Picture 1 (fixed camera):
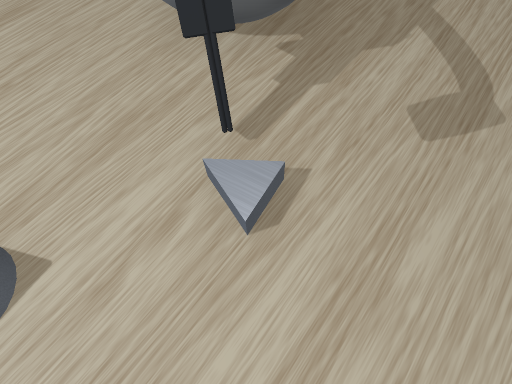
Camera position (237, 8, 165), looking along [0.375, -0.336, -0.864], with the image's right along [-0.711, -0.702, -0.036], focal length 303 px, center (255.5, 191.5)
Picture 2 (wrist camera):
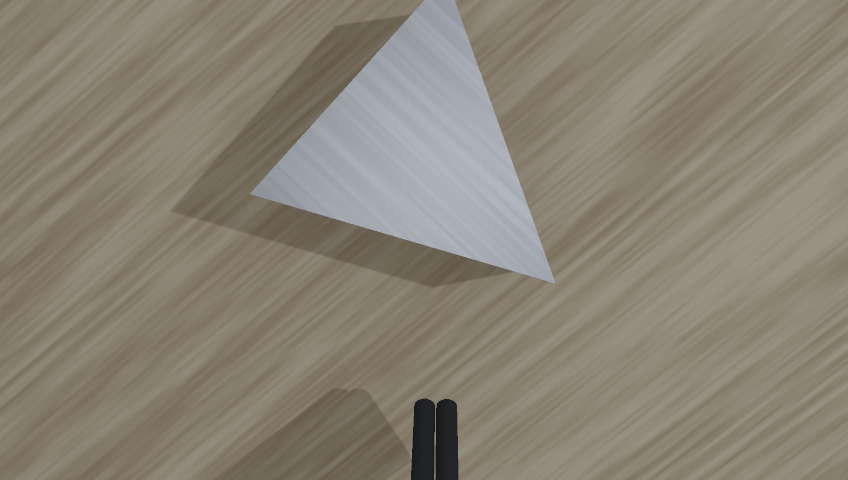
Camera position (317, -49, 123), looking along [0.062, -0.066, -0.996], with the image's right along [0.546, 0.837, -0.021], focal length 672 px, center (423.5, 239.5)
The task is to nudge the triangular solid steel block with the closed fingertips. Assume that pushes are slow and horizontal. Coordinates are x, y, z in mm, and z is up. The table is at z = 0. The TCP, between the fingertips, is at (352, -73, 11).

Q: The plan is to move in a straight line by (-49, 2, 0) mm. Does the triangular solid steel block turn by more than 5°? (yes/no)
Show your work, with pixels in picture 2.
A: The push goes from (435, 432) to (286, 183).
In picture 2, it goes mostly up.
The center of mass is at (418, 155).
The push's line passes left of the center of mass.
Pushing up, left of the center of mass, turns it clockwise.
Answer: yes
